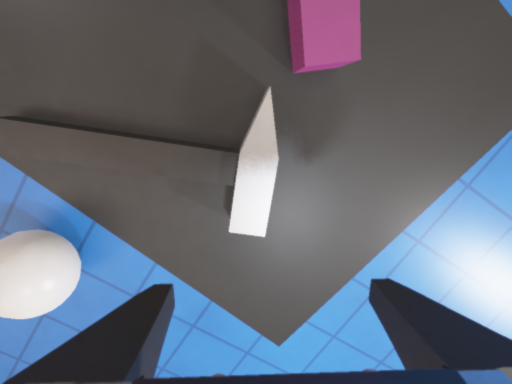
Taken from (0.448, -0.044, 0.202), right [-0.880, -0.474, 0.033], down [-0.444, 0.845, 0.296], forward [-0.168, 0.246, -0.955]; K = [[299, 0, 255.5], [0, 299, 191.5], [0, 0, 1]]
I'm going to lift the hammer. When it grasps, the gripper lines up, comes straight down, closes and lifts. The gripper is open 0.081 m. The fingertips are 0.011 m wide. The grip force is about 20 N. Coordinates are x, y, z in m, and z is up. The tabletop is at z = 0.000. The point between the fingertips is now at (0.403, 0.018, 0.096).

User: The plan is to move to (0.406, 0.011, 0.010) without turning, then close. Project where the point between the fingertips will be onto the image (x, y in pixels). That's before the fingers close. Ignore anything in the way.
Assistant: (262, 203)

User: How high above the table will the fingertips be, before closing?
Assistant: 0.010 m

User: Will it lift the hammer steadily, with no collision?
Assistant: Yes.

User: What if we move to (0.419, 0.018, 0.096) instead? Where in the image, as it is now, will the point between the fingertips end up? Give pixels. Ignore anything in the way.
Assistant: (237, 275)
